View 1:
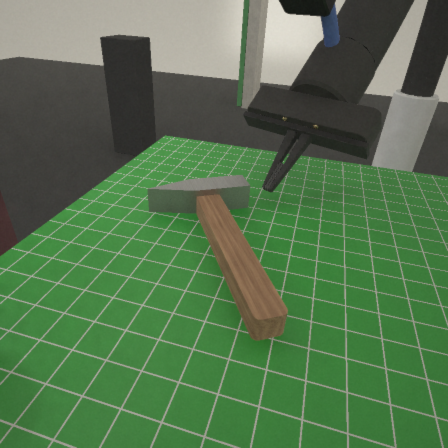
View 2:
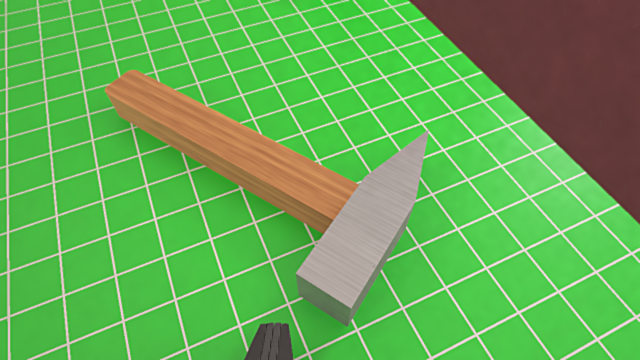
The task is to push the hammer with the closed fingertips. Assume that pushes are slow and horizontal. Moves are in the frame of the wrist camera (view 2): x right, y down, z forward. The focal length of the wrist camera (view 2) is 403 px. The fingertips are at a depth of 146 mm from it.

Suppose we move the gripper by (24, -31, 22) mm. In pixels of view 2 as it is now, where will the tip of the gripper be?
(338, 236)

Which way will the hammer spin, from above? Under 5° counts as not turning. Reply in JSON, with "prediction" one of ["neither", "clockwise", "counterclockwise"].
{"prediction": "neither"}
